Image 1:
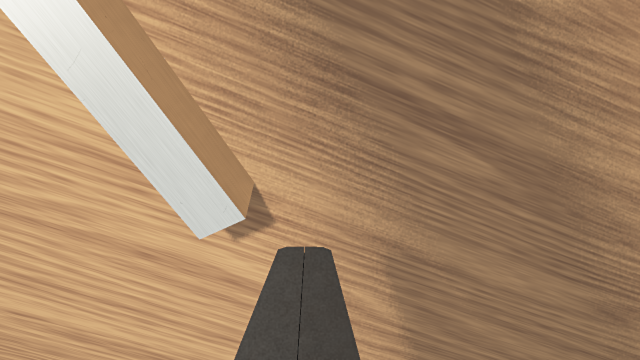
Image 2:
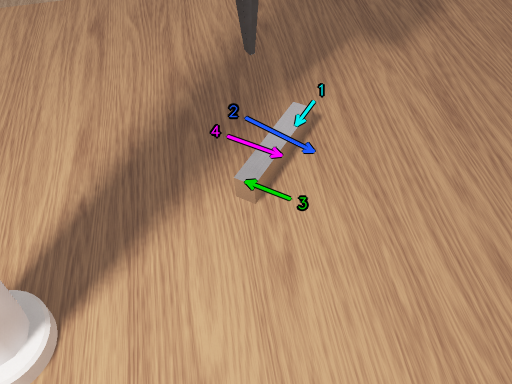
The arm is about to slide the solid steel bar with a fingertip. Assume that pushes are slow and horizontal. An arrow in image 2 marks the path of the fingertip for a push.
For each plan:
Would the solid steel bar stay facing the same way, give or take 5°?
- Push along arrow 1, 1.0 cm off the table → Yes
